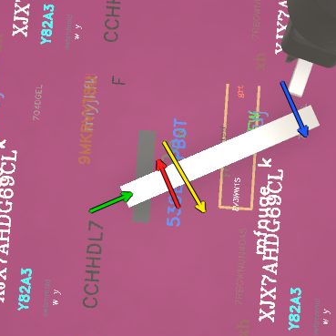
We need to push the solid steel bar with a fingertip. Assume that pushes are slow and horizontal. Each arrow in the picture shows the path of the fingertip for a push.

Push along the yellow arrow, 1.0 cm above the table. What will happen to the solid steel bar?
It slides, and turns counterclockwise by about 30° (seen from above).
